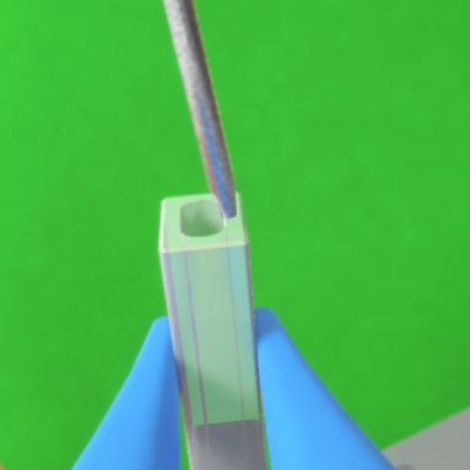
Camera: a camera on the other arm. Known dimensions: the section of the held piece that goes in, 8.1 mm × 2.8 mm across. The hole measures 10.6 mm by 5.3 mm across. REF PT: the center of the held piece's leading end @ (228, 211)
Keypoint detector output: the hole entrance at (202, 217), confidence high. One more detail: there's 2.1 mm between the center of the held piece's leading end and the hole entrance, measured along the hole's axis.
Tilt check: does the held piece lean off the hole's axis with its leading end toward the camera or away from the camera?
Toward
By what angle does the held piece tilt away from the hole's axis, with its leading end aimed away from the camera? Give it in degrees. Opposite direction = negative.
-5
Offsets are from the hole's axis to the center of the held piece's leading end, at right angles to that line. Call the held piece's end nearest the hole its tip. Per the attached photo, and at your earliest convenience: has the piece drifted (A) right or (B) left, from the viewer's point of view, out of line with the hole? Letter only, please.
A
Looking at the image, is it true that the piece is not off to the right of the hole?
No
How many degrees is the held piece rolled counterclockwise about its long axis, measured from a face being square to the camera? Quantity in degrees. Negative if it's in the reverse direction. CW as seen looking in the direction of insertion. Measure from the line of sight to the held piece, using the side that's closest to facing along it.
-2
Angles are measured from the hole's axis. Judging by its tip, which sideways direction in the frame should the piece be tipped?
Left
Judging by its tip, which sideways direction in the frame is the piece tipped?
Right
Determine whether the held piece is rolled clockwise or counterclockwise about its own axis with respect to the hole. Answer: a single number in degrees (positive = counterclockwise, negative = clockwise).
0
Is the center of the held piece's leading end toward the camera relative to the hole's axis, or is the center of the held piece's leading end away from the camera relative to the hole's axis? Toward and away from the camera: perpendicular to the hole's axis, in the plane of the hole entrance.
Toward
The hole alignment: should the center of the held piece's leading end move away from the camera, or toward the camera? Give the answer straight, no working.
Away
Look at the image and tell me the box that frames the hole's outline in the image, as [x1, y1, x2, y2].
[179, 200, 225, 237]
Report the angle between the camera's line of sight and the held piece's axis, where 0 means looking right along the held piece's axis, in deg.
71°
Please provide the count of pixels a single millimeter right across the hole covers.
8.5
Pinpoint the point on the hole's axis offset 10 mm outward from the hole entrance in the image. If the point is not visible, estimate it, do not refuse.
(193, 135)
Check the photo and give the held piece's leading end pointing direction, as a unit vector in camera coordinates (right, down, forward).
[0.21, 0.89, 0.41]
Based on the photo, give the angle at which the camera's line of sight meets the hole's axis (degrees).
66°
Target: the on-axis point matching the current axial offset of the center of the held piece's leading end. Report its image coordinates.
(200, 200)
